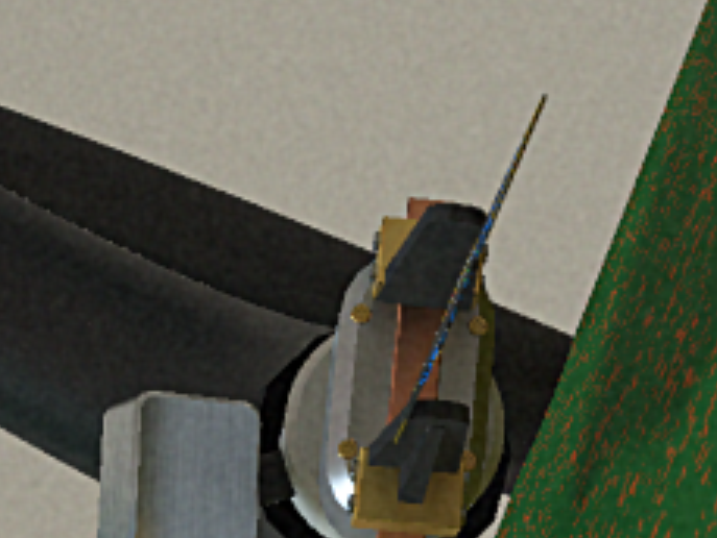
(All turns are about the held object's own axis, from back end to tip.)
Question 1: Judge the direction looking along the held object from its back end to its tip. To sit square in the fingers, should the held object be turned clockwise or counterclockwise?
Clockwise
